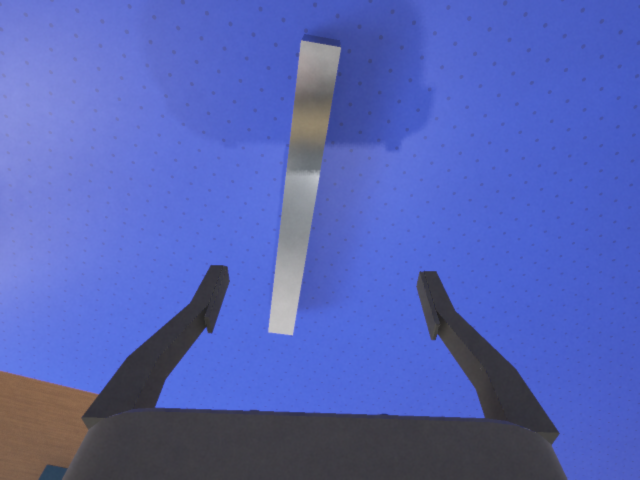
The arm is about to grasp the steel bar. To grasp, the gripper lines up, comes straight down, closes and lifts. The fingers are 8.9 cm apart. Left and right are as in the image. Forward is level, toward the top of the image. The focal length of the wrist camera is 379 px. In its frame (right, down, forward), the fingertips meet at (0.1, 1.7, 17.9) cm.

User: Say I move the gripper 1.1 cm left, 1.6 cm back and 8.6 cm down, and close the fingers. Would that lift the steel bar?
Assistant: Yes

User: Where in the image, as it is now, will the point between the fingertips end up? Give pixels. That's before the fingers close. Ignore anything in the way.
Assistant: (309, 212)
